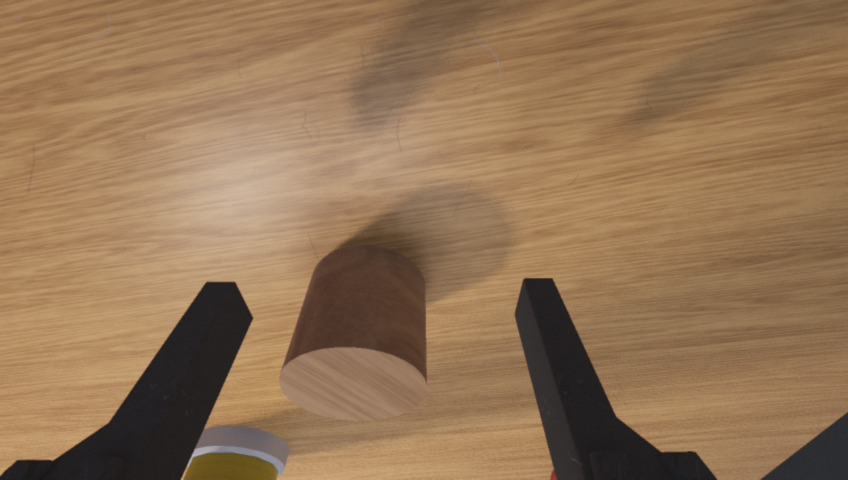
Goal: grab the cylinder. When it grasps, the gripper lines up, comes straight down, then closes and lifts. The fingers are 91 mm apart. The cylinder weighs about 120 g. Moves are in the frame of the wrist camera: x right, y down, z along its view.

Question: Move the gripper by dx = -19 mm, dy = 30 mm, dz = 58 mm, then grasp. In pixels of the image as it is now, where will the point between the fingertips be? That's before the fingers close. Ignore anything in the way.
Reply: (357, 341)

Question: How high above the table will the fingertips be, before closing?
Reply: 38 mm

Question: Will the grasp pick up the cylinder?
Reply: Yes
